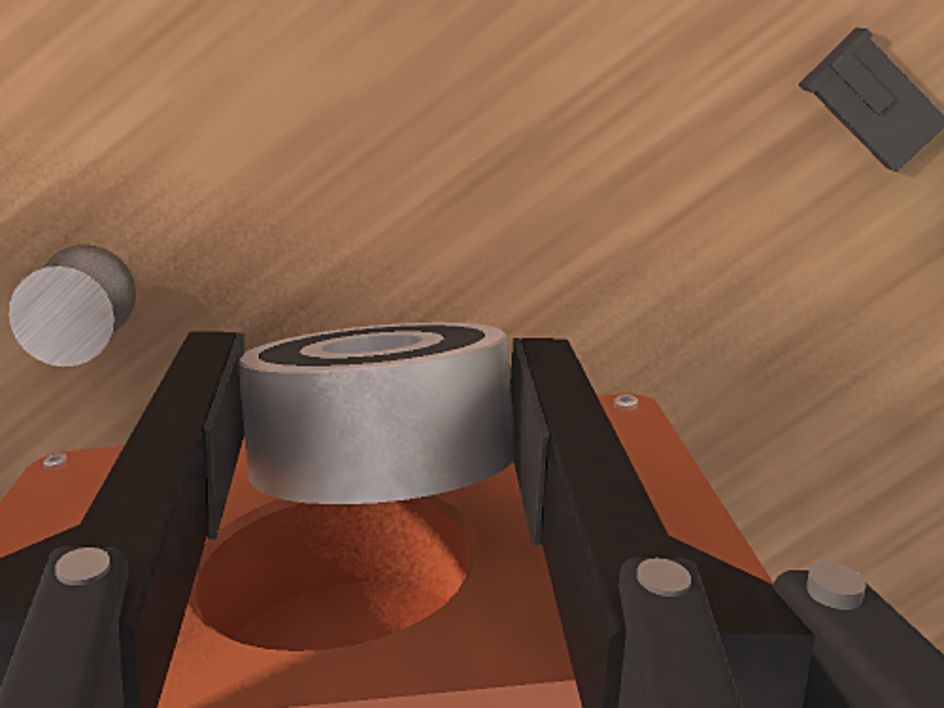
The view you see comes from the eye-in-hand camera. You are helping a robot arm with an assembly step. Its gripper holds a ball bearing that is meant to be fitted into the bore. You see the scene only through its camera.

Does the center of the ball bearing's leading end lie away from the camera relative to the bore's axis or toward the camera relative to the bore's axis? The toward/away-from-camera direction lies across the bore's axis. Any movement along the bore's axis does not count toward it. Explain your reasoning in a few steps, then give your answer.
Leading end at [382, 460], bore at [332, 556]
Gap along the axis ≈ 12.0 mm
Pushed straight in, it lands at [392, 537]
Its miss has a component of 9.4 px away from the camera
Scale that way ≈ 3.76 px/mm
Offset = 9.4 / 3.76 = 2.5 mm
Answer: away
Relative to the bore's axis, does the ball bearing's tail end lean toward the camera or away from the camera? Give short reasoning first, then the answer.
If it were straight, the ball bearing would be seen about 64° from end-on
It's seen about 75° from end-on
Its tail end leans 75 - 64 = 11° away from the camera, so its leading end points toward the camera
Answer: away
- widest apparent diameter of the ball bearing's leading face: 268 px
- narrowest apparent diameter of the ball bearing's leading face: 73 px
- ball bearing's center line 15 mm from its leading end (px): [373, 355]
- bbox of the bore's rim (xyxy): [194, 488, 469, 644]
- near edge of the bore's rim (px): [338, 641]
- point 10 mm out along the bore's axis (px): [323, 491]
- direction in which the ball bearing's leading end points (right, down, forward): [0.09, 1.00, 0.02]
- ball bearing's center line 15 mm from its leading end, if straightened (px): [370, 360]
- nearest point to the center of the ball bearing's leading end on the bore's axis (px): [321, 477]
